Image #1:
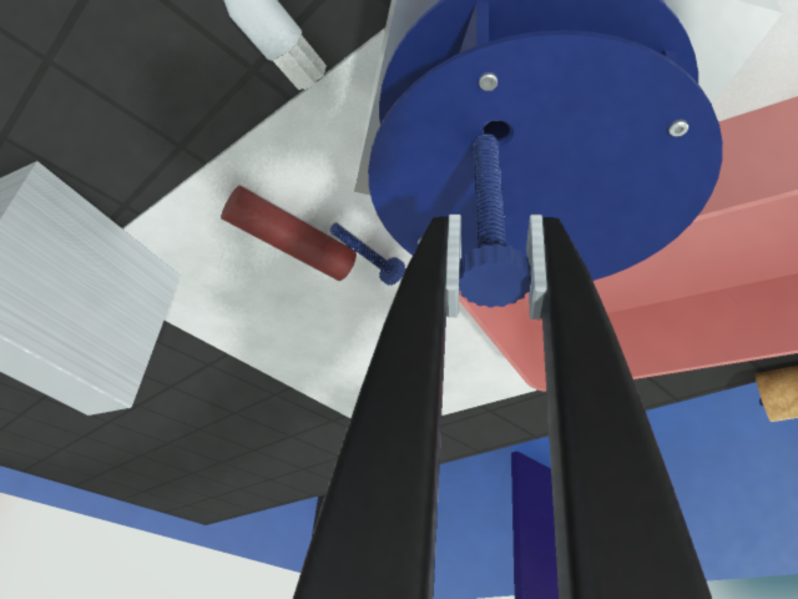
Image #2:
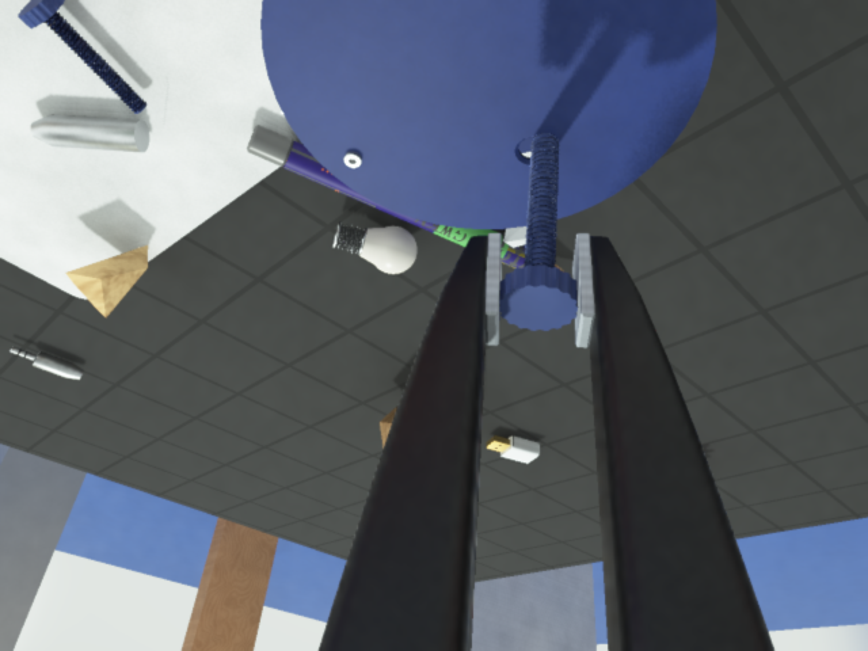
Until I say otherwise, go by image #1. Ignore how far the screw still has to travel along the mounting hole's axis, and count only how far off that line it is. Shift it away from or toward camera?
Toward

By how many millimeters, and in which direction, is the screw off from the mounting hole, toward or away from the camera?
2.5 mm away from the camera

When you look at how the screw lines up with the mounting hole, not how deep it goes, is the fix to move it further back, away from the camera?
No

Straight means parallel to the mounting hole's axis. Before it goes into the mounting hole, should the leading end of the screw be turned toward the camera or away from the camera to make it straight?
toward

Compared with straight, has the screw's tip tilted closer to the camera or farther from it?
Farther from the camera.

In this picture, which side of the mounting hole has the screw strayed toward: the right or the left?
It has strayed toward the left.

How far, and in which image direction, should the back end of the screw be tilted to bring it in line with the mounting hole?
2° to the left
